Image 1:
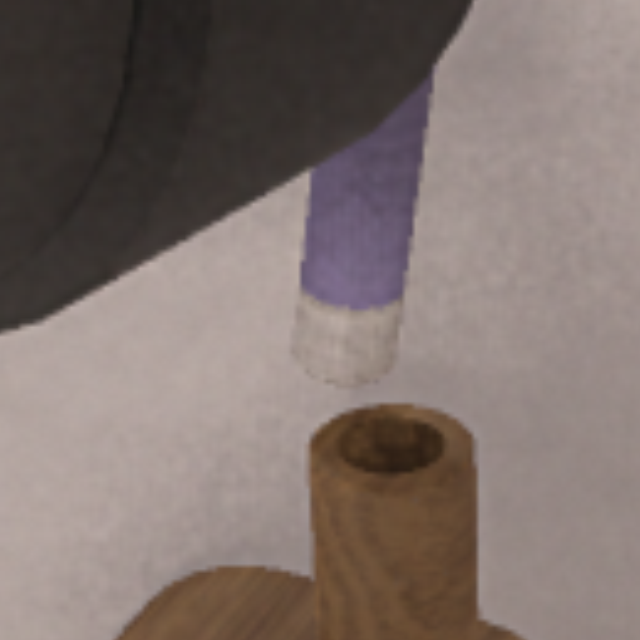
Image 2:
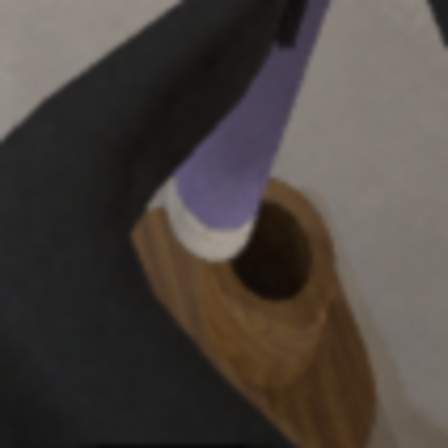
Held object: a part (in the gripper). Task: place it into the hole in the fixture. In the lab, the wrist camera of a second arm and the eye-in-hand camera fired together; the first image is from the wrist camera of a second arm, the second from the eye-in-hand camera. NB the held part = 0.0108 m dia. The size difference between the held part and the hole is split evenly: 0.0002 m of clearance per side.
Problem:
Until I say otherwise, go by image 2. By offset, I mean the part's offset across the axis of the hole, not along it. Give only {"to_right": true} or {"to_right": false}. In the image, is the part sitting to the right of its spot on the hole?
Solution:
{"to_right": false}

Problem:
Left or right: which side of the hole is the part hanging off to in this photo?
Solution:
left

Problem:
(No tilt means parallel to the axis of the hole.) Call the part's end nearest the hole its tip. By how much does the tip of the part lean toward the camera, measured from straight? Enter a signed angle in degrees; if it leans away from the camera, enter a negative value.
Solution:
6°

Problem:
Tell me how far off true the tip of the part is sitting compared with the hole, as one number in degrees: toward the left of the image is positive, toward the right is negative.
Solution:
6°

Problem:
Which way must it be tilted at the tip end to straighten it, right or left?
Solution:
right
